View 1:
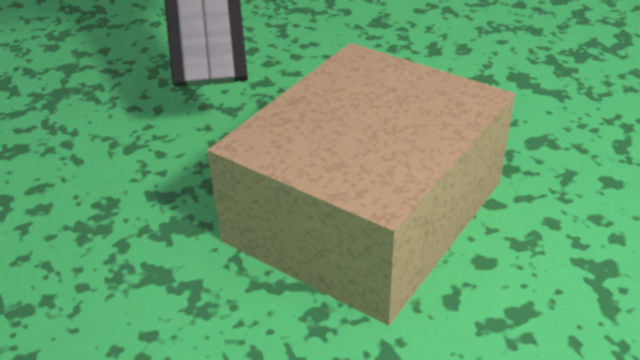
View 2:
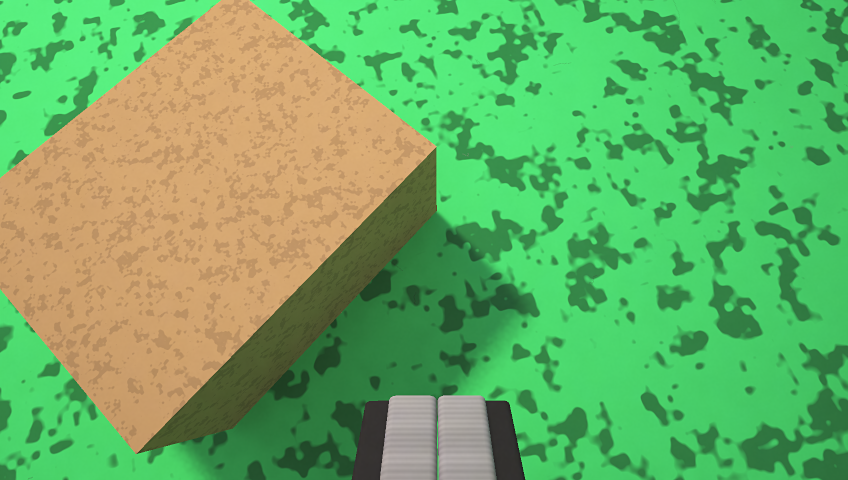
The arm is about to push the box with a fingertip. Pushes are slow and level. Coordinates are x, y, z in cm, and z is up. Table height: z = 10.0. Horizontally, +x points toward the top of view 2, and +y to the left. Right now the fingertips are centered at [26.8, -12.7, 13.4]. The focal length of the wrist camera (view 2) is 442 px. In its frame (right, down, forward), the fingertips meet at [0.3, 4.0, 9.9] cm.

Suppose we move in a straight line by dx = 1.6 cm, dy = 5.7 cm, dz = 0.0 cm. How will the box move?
It slides, and turns clockwise by about 20° (seen from above).

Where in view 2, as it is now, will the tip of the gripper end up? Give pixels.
[194, 344]

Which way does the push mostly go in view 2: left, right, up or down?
left

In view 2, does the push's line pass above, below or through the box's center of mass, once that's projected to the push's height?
Below it
